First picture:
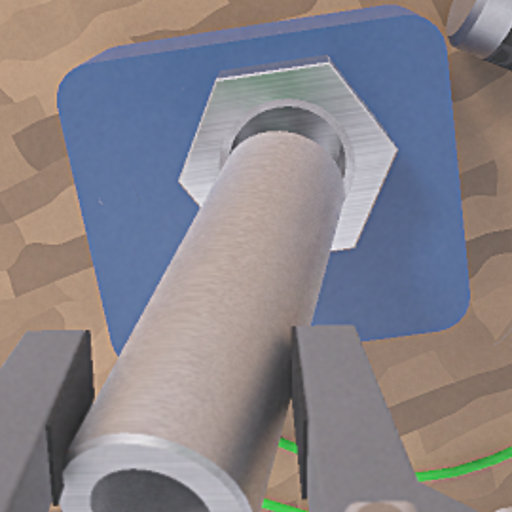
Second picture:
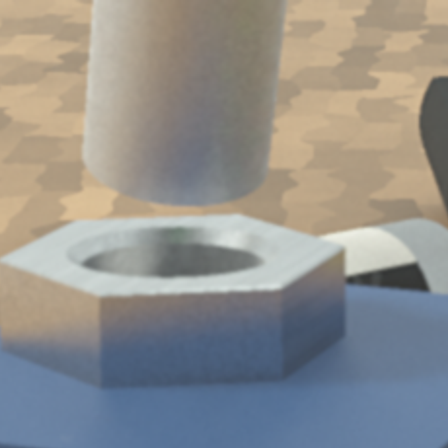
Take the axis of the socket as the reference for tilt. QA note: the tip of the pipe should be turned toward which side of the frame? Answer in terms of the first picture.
Left

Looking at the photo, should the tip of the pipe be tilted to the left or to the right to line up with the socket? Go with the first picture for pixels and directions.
To the left.

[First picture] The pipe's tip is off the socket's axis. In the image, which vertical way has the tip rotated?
Up

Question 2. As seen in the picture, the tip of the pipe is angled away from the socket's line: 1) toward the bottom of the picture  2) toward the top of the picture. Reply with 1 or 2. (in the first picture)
2

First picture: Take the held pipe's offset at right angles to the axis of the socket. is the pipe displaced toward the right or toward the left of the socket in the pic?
toward the left

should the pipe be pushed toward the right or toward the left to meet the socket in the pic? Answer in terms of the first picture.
toward the right

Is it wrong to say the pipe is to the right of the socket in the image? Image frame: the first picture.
Yes

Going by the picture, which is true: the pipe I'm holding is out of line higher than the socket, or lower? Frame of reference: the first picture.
lower

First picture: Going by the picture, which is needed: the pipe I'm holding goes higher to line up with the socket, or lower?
higher

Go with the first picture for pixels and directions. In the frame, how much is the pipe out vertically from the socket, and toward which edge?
1.3 mm, toward the bottom edge
